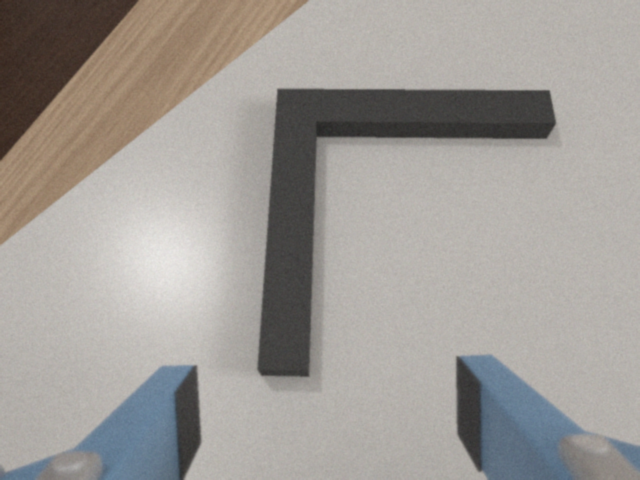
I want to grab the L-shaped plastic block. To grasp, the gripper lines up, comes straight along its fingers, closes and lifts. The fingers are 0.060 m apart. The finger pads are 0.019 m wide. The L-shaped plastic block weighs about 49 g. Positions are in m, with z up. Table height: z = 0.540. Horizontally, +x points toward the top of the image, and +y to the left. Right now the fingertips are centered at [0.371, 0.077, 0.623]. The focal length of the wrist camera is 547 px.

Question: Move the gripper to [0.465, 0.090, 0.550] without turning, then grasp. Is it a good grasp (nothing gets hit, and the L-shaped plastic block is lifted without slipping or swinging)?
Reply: Yes

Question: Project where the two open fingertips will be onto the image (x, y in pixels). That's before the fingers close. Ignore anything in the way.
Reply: [226, 202] and [366, 197]

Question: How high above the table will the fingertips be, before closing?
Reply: 0.010 m

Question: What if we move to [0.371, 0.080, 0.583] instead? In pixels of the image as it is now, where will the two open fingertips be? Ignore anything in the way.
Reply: [219, 424] and [419, 417]

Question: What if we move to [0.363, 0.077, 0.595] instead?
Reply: [218, 447] and [438, 440]

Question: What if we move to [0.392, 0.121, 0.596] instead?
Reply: [79, 344] and [281, 337]

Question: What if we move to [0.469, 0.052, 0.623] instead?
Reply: [308, 74] and [502, 67]
